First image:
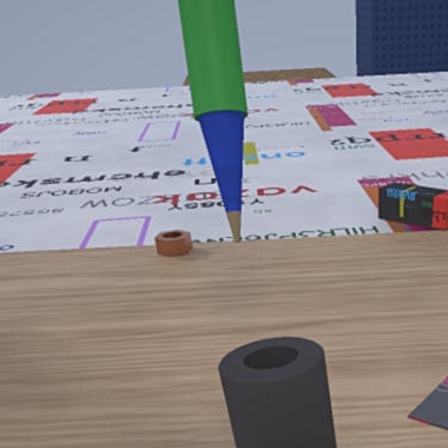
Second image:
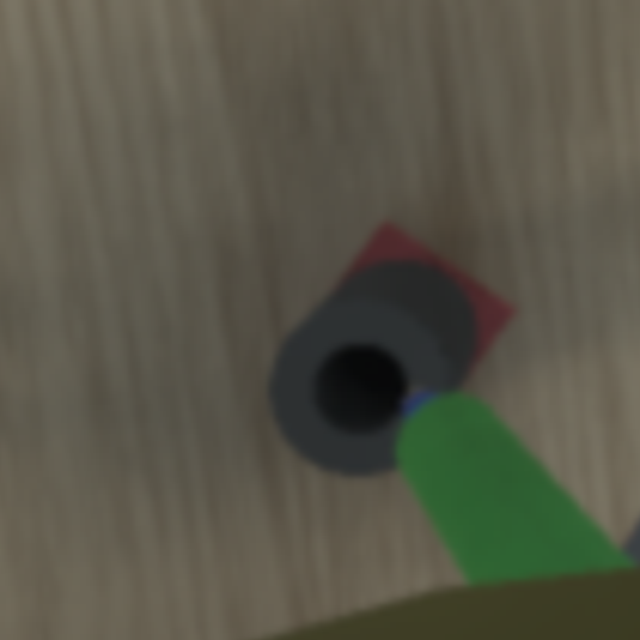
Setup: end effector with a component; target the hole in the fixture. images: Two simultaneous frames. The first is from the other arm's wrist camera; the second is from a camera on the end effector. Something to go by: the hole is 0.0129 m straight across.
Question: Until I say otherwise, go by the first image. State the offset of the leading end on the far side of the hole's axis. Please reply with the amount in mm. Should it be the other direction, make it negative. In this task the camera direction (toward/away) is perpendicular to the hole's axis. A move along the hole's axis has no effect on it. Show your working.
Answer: The first image: leading end at (237, 242), hole at (271, 357)
The second image: leading end at (412, 393), hole at (360, 389)
Let g be the gap along the axis, d the offset away from the first image's camera, and s the offset to the right in the first image
s ≈ -2.8 mm
In the first image it looks 26.6 mm out along the axis: 0.92 g + 0.39 d = 26.6
In the second image it looks -2.9 mm out along the axis: 0.28 g - 0.71 d + 0.64 s = -2.9
Solving: g = 24.2 mm, d = 11.1 mm
Answer: 11.1
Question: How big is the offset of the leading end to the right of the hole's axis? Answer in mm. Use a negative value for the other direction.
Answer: -2.8
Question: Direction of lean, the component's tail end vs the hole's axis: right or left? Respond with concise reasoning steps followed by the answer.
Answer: Leading end at (237, 242)
30 mm back along its center line: (218, 97)
If it were straight, that would be at (209, 93)
The difference has a component of 8.4 px right
At about 4.81 px/mm, that's 8.4 / 4.81 = 1.7 mm
Its tail end leans asin(1.7 / 30) = 3° that way, so its leading end points left
Answer: Right
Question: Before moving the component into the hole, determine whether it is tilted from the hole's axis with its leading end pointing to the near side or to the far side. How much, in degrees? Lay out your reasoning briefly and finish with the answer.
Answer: If it were straight, the component would be seen about 77° from end-on
It's seen about 94° from end-on
Its tail end leans 94 - 77 = 17° to the far side, so its leading end points to the near side
Answer: Near side, 17 deg
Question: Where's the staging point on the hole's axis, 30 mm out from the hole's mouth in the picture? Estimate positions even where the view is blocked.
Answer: (247, 224)
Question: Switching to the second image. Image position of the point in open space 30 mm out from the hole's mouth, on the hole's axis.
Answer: (316, 449)
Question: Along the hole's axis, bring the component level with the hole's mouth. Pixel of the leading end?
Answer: (437, 351)
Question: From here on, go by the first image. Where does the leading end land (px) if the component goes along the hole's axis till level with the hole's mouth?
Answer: (256, 341)
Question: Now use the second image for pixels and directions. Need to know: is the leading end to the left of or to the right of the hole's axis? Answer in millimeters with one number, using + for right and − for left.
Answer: 10.3
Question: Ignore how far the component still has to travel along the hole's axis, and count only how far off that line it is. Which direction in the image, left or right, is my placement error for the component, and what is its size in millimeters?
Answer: Right, 10.3 mm
